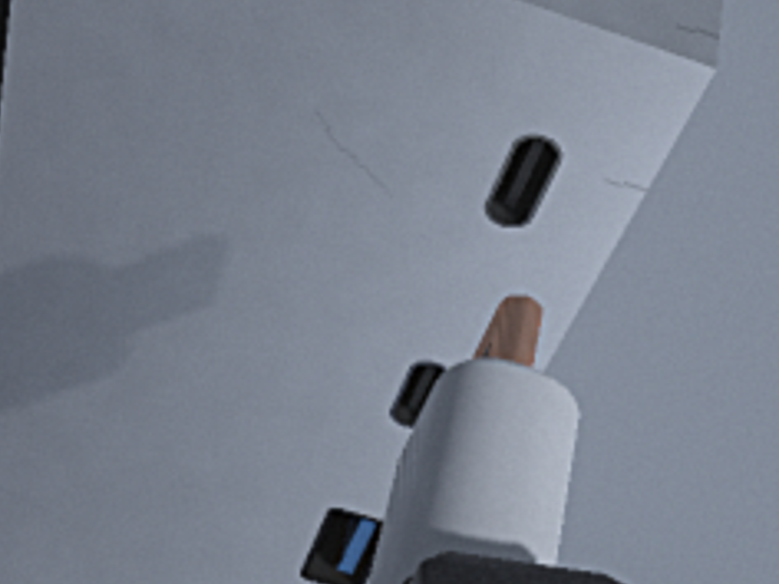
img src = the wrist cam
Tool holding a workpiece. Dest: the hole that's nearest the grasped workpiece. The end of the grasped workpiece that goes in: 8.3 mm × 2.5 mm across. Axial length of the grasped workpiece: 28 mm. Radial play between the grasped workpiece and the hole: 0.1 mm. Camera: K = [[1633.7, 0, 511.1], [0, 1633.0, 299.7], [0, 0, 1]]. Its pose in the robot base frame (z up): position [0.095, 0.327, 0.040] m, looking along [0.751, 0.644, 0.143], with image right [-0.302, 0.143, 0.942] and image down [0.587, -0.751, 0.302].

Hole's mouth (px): (522, 182)
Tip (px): (506, 335)
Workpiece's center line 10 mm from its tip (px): (477, 478)
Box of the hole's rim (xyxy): [489, 137, 557, 224]
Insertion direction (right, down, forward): [0.14, -0.75, 0.64]
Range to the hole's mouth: 10.7 cm
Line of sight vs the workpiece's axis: 51 degrees
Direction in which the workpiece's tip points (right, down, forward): [0.15, -0.75, 0.65]
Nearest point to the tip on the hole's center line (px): (485, 373)
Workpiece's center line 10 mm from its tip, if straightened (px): (478, 479)
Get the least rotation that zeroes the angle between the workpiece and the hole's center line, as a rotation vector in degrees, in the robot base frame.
[0, 0, 0]
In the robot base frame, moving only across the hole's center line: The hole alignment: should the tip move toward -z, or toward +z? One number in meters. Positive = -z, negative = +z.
0.0001
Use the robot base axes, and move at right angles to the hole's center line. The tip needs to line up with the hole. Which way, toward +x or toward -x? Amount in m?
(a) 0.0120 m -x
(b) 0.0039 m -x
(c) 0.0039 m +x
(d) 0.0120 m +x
c
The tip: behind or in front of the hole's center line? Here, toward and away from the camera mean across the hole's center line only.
In front
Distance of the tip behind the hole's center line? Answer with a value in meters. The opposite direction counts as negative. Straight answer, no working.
-0.0038
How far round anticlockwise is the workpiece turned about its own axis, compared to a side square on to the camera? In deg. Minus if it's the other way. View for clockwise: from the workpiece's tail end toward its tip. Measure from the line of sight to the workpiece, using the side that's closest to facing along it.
-10
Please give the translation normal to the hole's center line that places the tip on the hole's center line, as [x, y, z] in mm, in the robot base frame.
[3.9, 0.0, -0.1]
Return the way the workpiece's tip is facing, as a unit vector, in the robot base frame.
[0.00, 1.00, 0.01]
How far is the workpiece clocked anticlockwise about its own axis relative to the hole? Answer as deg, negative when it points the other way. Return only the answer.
0
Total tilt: 0 degrees
